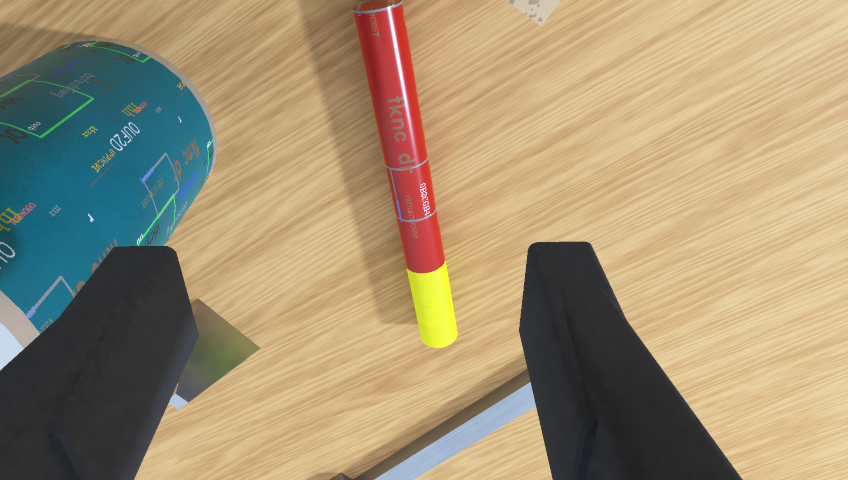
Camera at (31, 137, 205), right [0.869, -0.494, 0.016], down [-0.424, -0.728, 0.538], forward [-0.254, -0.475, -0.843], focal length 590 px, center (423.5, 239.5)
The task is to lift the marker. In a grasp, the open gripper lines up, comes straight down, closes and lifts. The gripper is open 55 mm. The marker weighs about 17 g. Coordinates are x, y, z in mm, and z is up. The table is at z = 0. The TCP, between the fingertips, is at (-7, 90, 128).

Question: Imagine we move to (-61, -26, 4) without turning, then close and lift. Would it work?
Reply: No
